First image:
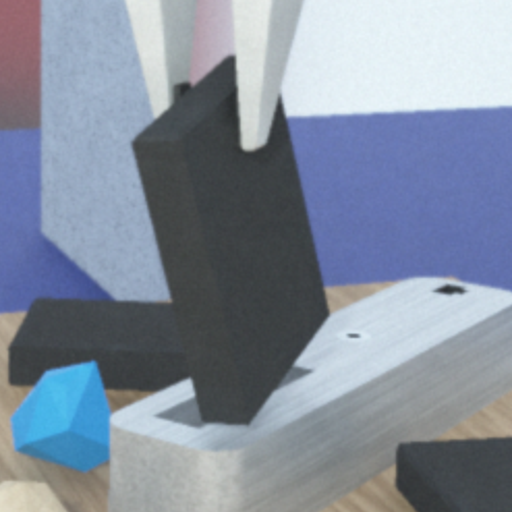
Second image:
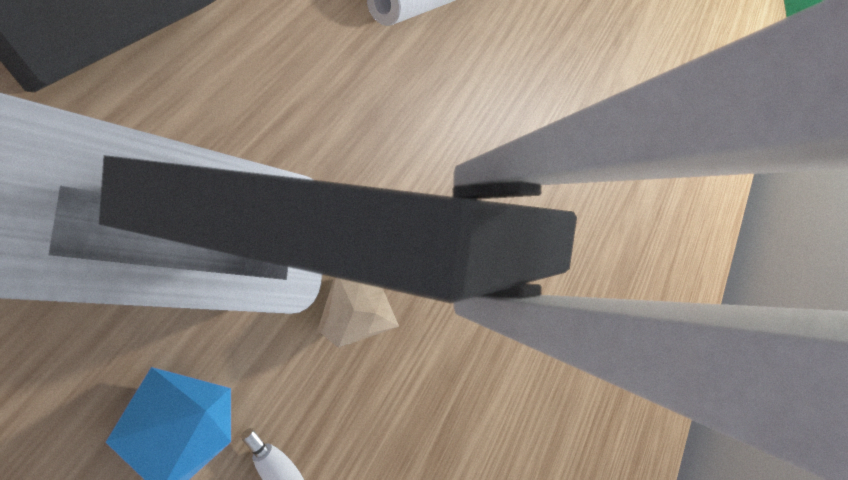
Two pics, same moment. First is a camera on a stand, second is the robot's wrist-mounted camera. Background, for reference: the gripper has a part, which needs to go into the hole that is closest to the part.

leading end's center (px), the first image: (269, 370)
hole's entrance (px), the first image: (237, 392)
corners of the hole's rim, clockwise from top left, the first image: (151, 416), (270, 360), (315, 370), (199, 428)
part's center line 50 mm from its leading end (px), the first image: (230, 203)
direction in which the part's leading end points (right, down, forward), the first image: [0.24, 0.92, 0.31]
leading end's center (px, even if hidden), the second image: (215, 196)
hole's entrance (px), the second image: (190, 239)
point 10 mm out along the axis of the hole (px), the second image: (208, 239)
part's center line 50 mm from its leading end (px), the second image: (385, 223)
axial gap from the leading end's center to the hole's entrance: 9.0 mm
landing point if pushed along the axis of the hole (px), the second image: (198, 198)
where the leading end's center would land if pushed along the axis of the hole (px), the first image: (269, 401)

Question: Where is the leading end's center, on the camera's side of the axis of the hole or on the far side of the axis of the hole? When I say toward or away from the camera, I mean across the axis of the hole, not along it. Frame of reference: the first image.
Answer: camera's side

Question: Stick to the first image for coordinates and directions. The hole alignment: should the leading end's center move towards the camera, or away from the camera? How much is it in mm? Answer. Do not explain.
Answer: away, 6.4 mm

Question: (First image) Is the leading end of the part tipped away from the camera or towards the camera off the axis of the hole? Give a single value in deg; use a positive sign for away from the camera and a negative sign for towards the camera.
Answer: 9

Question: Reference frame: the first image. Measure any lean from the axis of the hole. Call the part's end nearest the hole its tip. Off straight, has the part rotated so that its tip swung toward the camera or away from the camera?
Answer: Away from the camera

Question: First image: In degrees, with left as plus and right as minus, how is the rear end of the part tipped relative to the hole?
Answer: +13°

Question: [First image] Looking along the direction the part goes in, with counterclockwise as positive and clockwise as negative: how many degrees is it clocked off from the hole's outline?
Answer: 8°

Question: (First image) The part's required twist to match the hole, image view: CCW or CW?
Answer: CW

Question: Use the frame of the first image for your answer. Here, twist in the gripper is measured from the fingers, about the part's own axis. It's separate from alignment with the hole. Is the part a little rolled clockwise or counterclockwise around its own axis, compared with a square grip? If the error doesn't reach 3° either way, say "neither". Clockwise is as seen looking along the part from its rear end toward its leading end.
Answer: neither

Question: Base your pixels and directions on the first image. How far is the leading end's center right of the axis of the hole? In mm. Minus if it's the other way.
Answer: 8.8

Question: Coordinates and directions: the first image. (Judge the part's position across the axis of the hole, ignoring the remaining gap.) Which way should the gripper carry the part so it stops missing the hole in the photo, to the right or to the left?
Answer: It should carry it to the left.

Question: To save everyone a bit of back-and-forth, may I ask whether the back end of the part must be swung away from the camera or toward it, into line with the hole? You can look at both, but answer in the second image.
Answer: Toward
